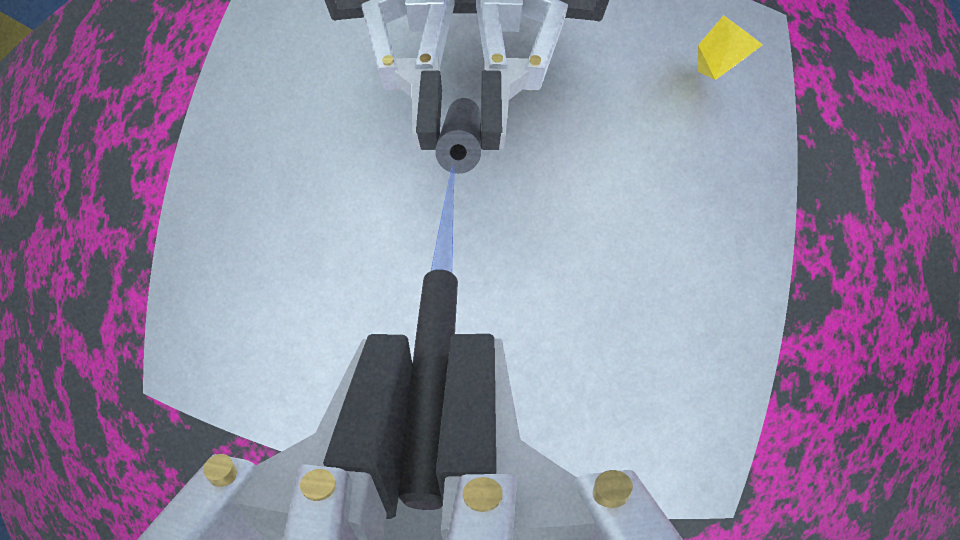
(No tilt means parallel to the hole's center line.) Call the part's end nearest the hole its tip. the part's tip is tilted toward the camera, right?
yes

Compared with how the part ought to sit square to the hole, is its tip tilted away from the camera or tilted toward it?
Toward it

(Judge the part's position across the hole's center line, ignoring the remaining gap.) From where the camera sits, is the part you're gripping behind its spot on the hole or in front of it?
In front

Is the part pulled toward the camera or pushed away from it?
pulled

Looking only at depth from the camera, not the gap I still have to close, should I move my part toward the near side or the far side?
Toward the far side.

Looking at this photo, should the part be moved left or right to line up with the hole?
It should be moved right.

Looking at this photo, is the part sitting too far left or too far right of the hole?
It's sitting too far left.

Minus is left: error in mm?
-0.9 mm
